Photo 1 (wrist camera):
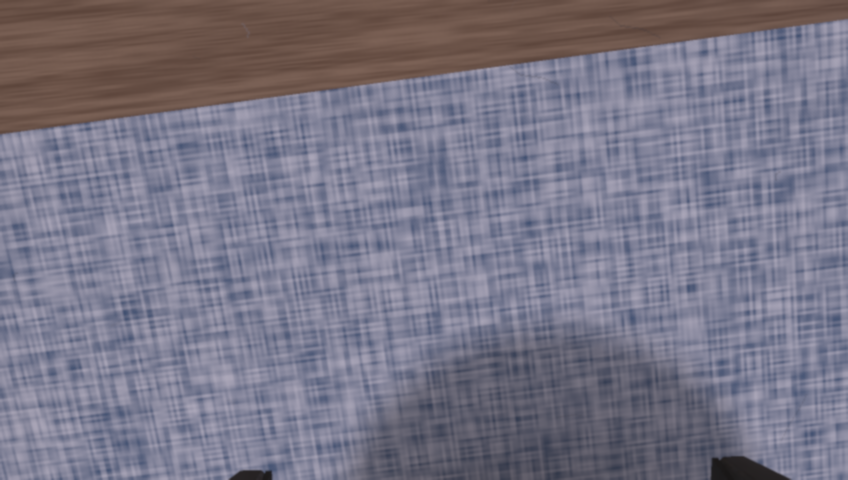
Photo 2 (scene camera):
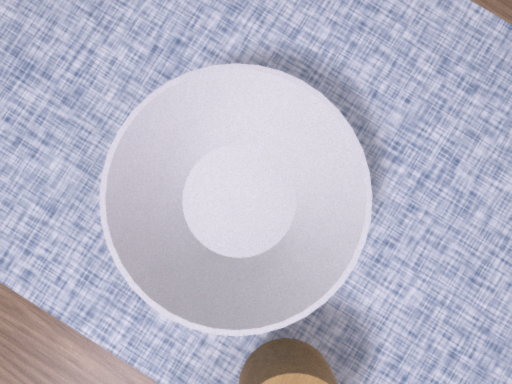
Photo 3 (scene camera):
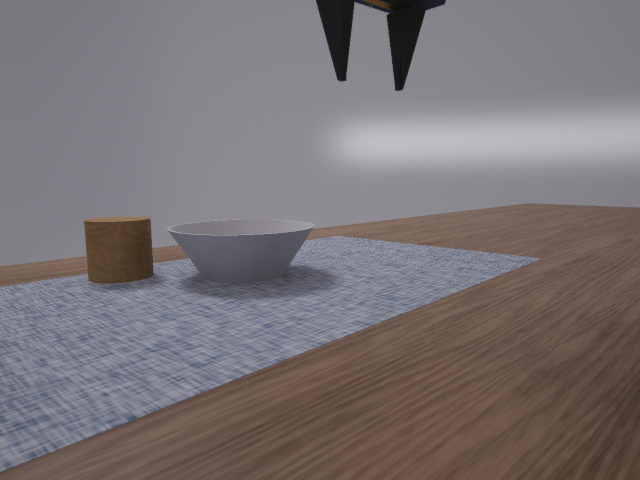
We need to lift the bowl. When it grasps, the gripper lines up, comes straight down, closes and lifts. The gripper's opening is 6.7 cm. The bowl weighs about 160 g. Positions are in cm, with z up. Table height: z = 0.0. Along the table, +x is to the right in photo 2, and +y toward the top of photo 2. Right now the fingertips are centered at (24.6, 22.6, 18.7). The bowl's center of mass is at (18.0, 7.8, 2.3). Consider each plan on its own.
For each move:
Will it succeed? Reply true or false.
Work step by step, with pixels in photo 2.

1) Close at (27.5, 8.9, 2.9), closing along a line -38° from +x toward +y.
Open fingertips: (343, 150) and (426, 213)
Their height above the table: 2.9 cm
Way in: a finger hits the bowl at (355, 140).
Answer: false

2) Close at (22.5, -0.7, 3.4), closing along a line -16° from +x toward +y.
Open fingertips: (257, 319) and (360, 350)
Their height above the table: 3.4 cm
Way in: a finger hits the bowl at (256, 332).
Answer: false
